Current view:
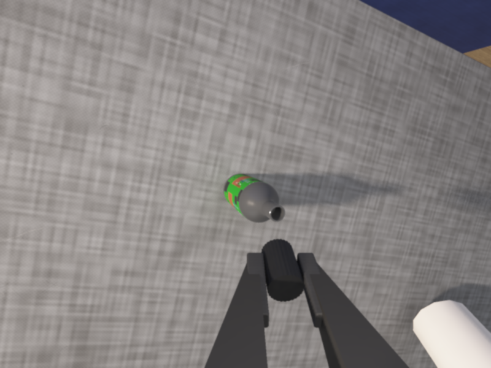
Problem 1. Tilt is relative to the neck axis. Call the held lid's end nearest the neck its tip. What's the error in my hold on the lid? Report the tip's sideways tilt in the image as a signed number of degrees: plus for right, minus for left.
14°
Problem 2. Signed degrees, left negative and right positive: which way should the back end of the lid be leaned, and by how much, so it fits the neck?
+14°
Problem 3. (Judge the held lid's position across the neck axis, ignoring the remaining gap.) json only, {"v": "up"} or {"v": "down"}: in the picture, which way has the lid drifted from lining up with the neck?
{"v": "down"}
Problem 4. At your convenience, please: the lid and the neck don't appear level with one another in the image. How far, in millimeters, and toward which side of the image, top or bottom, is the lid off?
Toward the bottom, 5.5 mm
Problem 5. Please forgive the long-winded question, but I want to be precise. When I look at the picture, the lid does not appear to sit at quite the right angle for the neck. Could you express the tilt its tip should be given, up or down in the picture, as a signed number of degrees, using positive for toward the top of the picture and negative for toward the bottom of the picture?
-17°
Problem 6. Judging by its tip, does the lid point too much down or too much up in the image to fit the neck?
up
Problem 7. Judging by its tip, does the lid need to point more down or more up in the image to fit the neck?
down
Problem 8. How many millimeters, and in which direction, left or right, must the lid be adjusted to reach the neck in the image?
21.7 mm, right
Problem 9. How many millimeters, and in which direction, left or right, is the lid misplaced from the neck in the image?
21.7 mm, left
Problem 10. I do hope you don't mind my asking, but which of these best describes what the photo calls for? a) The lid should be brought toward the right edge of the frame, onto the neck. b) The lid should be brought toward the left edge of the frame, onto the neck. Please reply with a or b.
a
